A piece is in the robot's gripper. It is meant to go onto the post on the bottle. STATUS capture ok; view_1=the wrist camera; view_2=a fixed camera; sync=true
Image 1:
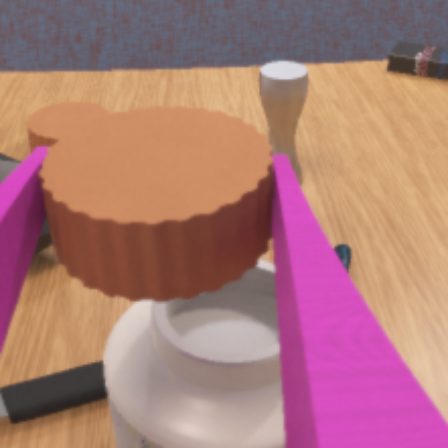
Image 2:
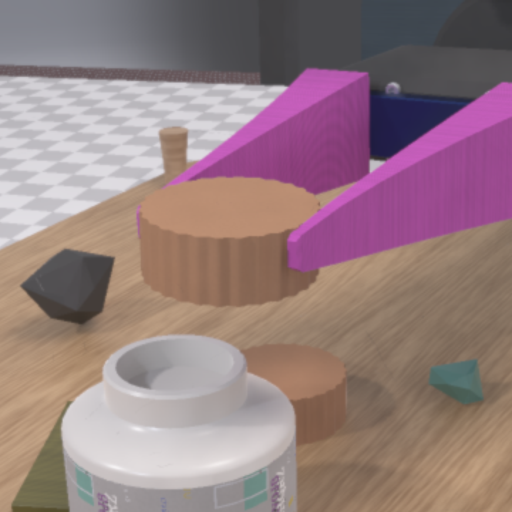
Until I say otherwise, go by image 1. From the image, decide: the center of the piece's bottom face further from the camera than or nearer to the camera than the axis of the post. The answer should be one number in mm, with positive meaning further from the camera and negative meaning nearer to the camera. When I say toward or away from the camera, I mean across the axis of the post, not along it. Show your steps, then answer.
Image 1: lower end at [162, 229], post at [233, 305]
Image 2: lower end at [229, 270], post at [174, 363]
Let g be the gap along the axis, d the offset away from image 1's camera, and s the offset to the right in image 1
s ≈ -15.2 mm
In image 1 it looks 15.8 mm out along the axis: 0.74 g + 0.68 d + 0.04 s = 15.8
In image 2 it looks 23.2 mm out along the axis: 0.9 g - 0.34 d + 0.27 s = 23.2
Solving: g = 28.0 mm, d = -6.3 mm
Final answer: -6.3
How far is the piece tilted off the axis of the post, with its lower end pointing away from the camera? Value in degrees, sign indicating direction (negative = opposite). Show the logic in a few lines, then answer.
If it were straight, the piece would be seen about 54° from end-on
It's seen about 54° from end-on
Its top leans 54 - 54 = 0°
Final answer: 0
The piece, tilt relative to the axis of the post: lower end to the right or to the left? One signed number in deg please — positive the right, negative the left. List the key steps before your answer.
Lower end at [162, 229]
10 mm back along its center line: [158, 189]
If it were straight, that would be at [160, 189]
The difference has a component of 1.8 px to the left
At about 4.96 px/mm, that's 1.8 / 4.96 = 0.4 mm
Its top leans asin(0.4 / 10) = 2° that way, so its lower end points to the right
Final answer: +2
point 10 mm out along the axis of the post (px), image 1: [233, 274]
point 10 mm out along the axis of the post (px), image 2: [172, 330]
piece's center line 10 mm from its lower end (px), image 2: [229, 234]
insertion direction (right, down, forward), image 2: [0.07, 0.91, 0.42]
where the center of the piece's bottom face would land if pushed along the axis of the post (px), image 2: [233, 367]
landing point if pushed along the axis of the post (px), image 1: [168, 324]
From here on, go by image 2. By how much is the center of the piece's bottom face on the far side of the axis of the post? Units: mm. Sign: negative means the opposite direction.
-4.1
